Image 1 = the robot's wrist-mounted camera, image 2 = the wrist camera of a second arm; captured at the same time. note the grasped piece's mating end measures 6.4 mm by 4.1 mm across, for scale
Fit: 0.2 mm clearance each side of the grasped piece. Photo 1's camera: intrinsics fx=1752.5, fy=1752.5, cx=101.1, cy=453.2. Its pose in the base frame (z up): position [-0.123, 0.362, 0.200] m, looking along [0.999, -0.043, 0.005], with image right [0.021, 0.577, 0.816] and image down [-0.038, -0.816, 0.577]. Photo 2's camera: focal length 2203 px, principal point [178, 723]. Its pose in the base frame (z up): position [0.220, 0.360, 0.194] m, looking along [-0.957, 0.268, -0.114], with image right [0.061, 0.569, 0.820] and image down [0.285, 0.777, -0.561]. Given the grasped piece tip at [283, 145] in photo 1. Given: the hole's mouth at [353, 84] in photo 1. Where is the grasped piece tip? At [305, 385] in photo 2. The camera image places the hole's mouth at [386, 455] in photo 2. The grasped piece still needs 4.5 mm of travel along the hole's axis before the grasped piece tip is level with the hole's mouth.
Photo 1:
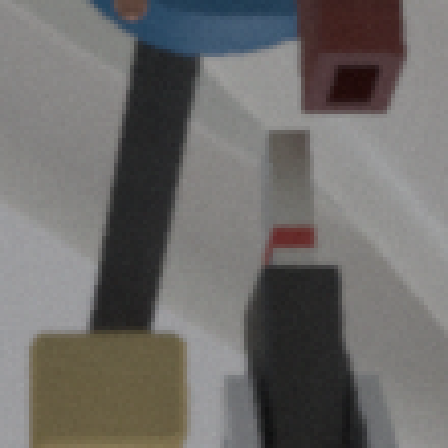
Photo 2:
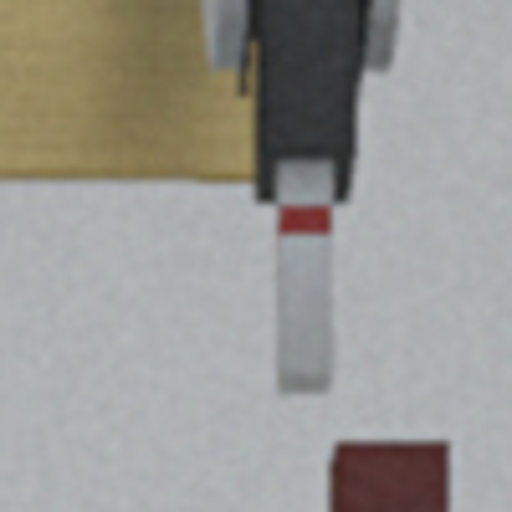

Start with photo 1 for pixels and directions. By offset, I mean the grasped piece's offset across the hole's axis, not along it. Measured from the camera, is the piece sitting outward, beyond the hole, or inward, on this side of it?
Outward
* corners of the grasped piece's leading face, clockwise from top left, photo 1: [268, 128], [309, 129], [298, 162], [258, 161]
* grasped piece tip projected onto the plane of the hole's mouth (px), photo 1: [281, 106]
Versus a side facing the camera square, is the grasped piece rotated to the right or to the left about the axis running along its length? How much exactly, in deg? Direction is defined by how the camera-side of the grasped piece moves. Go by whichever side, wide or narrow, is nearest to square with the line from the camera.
10° right
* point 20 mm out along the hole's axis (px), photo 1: [365, 267]
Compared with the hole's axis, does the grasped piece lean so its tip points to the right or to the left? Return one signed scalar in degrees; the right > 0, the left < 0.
0
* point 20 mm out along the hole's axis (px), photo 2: [384, 205]
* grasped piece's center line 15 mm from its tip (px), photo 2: [304, 193]
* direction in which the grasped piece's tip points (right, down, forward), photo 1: [-0.01, -0.94, 0.34]
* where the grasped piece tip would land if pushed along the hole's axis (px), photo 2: [305, 443]
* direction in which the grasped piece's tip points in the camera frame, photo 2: [0.00, 0.99, -0.10]
